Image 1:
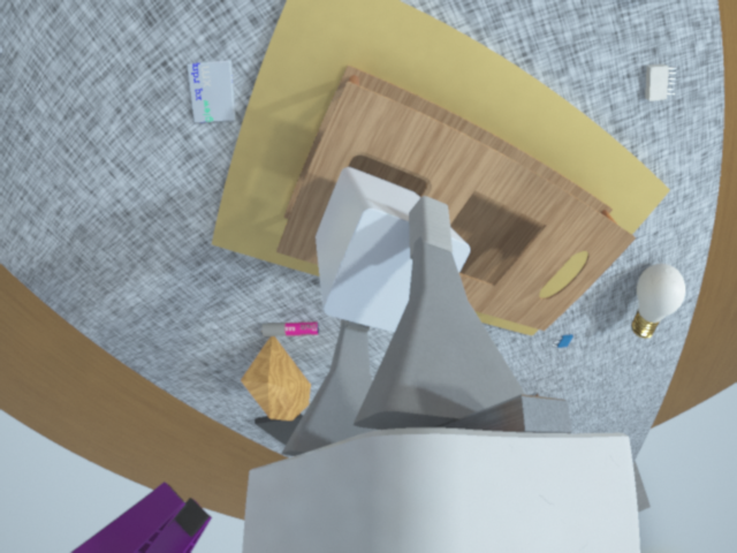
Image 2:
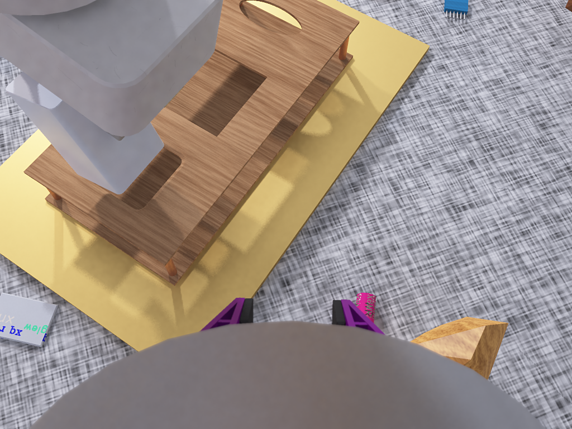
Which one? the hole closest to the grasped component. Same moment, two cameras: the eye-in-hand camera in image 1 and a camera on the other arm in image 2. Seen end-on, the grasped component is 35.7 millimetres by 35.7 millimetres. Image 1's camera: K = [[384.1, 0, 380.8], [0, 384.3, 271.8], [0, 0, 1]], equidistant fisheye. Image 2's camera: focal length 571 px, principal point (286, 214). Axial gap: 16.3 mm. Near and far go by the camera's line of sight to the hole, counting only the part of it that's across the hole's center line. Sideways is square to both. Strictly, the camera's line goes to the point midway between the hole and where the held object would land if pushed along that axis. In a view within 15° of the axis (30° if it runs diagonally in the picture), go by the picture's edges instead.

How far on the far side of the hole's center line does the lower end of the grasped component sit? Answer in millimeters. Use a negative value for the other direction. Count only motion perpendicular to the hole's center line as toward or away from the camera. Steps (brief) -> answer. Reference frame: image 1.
Image 1: tip at (366, 217), hole at (375, 201)
Image 2: tip at (120, 159), hole at (134, 167)
Let g be the gap along the axis, d the offset away from image 1's camera, and s the offset to the right in image 1
s ≈ -4.9 mm
In image 1 it looks 6.4 mm out along the axis: 0.54 g + 0.84 d + 0.02 s = 6.4
In image 2 it looks 6.5 mm out along the axis: 0.55 g - 0.42 d + 0.73 s = 6.5
Solving: g = 16.3 mm, d = -2.7 mm
So: -2.7

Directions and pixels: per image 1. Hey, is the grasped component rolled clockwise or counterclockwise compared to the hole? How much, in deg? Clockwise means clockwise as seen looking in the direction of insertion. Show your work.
Across its tip, its midline runs from (351, 252) to (382, 179)
Matched to the hole, that would run from (351, 252) to (382, 179)
So it's rolled about 0°
So: 0°

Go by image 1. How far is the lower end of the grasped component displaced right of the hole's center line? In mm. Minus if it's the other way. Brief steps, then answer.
Tip at (366, 217), hole at (375, 201)
Gap along the axis ≈ 16.3 mm
Pushed straight in, it lands at (365, 197)
Its miss has a component of 10.4 px left
Scale that way ≈ 2.12 px/mm
Offset = 10.4 / 2.12 = 4.9 mm
So: -4.9

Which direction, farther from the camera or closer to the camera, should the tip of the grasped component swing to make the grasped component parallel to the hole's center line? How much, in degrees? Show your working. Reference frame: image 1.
Tip at (366, 217)
50 mm back along its center line: (390, 266)
If it were straight, that would be at (372, 302)
The difference has a component of 28.7 px closer to the camera
At about 2.15 px/mm, that's 28.7 / 2.15 = 13.3 mm
Its back end leans asin(13.3 / 50) = 15° that way, so its tip points farther from the camera
So: Closer, 15°

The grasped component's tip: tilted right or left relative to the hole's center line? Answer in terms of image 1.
Left
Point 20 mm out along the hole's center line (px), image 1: (378, 226)
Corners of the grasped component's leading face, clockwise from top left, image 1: (343, 165), (419, 194), (386, 264), (313, 240)
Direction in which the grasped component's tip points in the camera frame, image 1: [-0.19, -0.45, 0.87]
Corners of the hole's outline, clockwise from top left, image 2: (129, 126), (184, 158), (139, 211), (83, 175)
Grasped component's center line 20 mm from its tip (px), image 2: (101, 132)
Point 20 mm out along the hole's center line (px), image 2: (125, 147)
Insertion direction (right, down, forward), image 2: [-0.02, 0.43, 0.90]
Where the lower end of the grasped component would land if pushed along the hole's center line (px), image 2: (127, 174)
